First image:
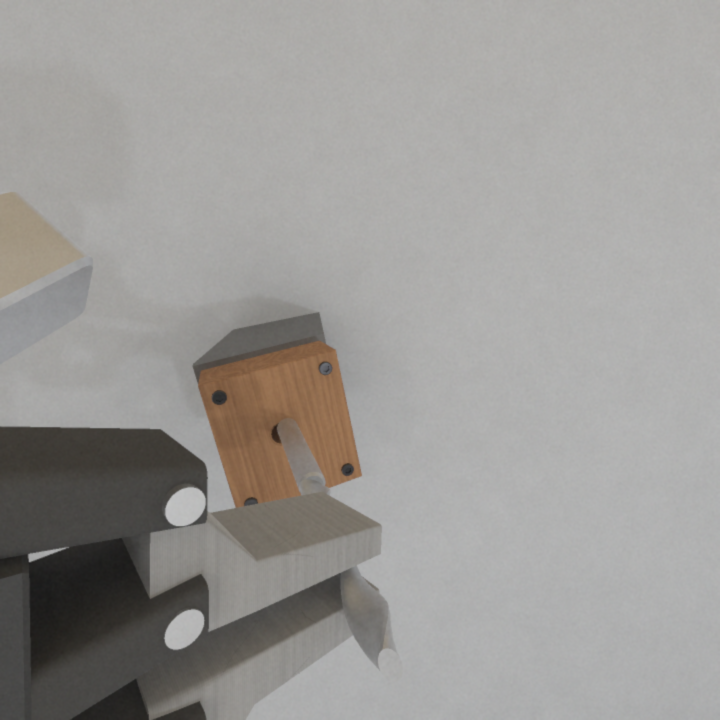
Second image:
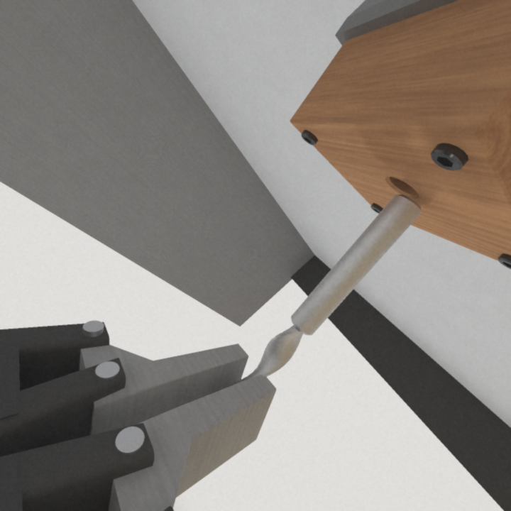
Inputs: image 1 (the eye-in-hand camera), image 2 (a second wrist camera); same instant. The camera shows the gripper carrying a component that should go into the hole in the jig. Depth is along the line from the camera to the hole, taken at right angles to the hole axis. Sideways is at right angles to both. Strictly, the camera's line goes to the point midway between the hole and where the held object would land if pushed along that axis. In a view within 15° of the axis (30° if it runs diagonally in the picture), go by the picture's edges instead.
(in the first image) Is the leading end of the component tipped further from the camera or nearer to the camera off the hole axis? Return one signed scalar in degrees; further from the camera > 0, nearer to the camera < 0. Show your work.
If it were straight, the component would be seen about 22° from end-on
It's seen about 24° from end-on
Its rear end leans 24 - 22 = 2° further from the camera, so its leading end points nearer to the camera
Final answer: -2
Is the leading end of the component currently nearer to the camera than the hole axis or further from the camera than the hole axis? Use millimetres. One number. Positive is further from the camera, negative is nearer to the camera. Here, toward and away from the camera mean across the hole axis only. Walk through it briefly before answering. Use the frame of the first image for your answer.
The first image: leading end at (287, 426), hole at (282, 434)
The second image: leading end at (409, 201), hole at (401, 187)
Let g be the gap along the axis, d the offset away from the first image's camera, and s the offset to the right in the first image
s ≈ 2.6 mm
In the first image it looks -1.6 mm out along the axis: 0.39 g + 0.92 d - 0.02 s = -1.6
In the second image it looks 1.6 mm out along the axis: 0.96 g + 0.23 d + 0.18 s = 1.6
Solving: g = 1.8 mm, d = -2.4 mm
Final answer: -2.4
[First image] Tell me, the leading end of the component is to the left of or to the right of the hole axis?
Right
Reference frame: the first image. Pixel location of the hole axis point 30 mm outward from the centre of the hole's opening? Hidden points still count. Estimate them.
(297, 470)
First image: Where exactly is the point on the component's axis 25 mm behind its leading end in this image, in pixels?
(300, 458)
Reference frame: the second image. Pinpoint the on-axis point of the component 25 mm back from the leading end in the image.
(340, 280)
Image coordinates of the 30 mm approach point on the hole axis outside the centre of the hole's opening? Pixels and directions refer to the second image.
(324, 283)
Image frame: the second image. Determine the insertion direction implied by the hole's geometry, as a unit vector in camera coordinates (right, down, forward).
[0.59, -0.79, -0.16]
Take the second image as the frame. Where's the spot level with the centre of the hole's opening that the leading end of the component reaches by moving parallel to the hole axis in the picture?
(414, 195)
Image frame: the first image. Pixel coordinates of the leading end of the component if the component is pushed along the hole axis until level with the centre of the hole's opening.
(286, 425)
